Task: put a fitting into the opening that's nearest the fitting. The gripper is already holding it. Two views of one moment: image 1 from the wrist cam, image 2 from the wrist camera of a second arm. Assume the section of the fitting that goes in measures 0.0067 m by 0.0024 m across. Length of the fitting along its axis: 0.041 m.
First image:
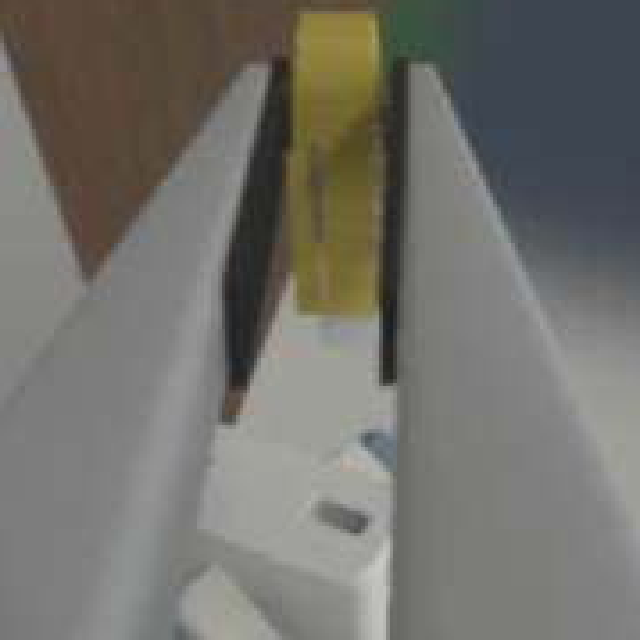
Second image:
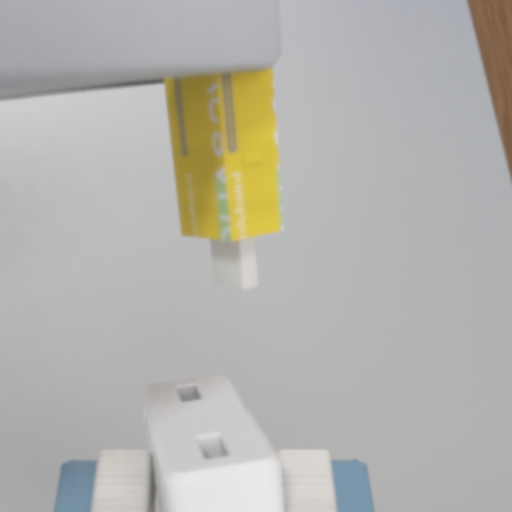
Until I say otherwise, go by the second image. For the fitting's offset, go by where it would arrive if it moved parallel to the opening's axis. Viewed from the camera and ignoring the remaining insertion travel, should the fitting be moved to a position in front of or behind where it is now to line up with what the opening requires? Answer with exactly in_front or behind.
in_front

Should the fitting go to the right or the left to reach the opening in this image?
The left

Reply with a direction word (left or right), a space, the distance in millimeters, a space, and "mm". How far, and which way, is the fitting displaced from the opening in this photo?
right 5 mm
